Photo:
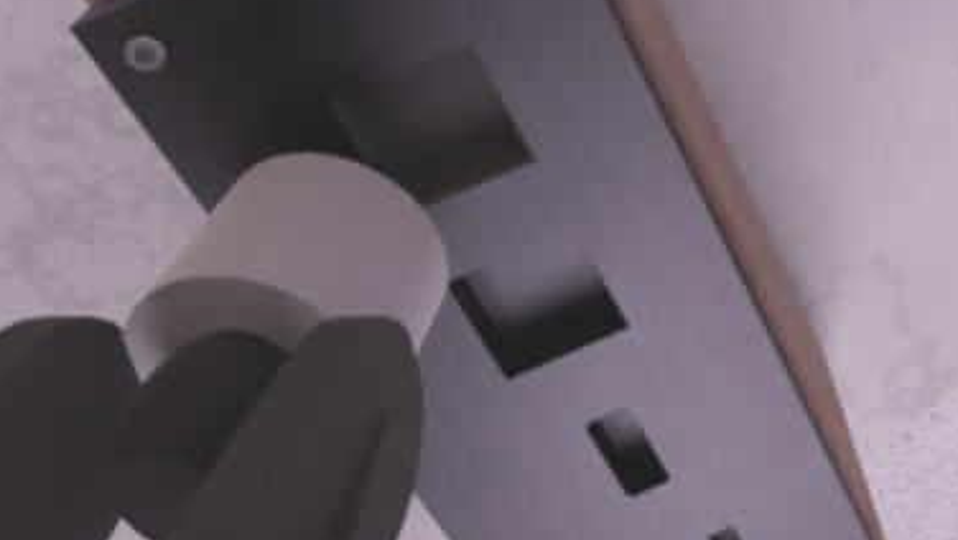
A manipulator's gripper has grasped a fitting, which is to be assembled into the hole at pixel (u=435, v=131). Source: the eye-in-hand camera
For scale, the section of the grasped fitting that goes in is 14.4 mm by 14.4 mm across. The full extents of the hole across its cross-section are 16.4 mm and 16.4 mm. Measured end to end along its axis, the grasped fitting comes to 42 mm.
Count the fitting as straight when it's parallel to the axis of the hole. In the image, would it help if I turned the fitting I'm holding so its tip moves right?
No

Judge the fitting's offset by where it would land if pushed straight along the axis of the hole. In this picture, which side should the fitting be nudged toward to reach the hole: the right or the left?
It should be nudged toward the right.

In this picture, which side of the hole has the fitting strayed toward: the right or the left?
It has strayed toward the left.

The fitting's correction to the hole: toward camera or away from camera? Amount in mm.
Toward camera, 11.1 mm.

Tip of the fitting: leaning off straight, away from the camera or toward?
Toward

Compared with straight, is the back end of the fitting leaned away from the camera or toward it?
Away from the camera

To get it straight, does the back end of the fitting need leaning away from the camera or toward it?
Toward the camera

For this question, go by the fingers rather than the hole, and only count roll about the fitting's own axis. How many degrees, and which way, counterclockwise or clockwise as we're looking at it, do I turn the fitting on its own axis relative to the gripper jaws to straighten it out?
18 degrees clockwise

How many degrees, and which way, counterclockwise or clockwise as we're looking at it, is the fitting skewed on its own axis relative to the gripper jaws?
18 degrees counterclockwise
